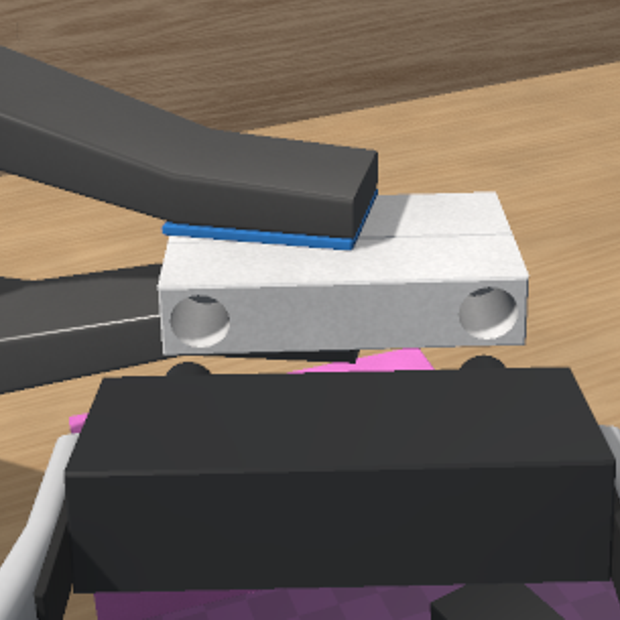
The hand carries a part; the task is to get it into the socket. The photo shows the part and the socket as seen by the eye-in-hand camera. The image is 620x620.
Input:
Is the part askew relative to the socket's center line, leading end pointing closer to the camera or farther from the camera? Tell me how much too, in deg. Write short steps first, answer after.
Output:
If it were straight, the part would be seen about 33° from end-on
It's seen about 25° from end-on
Its back end leans 33 - 25 = 8° closer to the camera, so its leading end points farther from the camera
Answer: 8° farther

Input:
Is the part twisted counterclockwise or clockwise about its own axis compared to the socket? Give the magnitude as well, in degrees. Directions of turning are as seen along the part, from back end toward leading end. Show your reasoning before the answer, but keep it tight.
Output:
Across its leading end, its midline runs from [164, 384] to [507, 377]
Matched to the socket, that would run from [164, 384] to [507, 377]
So it's rolled about 0°
Answer: 0°

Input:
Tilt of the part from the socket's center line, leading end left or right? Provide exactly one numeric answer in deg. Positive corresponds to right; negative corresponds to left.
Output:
0

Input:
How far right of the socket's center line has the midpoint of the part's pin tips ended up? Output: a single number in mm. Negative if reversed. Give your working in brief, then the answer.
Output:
Leading end at [335, 381], socket at [344, 317]
Gap along the axis ≈ 5.3 mm
Pushed straight in, it lands at [334, 361]
Its miss has a component of 12.4 px left
Scale that way ≈ 6.73 px/mm
Offset = 12.4 / 6.73 = 1.8 mm
Answer: -1.8

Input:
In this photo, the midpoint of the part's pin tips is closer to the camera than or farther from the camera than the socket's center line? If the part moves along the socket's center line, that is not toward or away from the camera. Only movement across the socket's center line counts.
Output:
farther

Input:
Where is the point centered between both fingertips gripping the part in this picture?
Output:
[338, 447]

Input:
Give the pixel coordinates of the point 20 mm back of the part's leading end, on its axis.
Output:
[338, 449]

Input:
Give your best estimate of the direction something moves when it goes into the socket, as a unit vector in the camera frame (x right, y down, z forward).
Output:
[-0.02, -0.36, 0.93]

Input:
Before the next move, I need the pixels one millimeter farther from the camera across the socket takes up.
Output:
5.9

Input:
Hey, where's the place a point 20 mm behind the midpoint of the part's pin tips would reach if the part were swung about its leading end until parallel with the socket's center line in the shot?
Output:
[340, 468]

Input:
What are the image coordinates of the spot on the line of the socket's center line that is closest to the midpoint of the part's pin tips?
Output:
[345, 336]
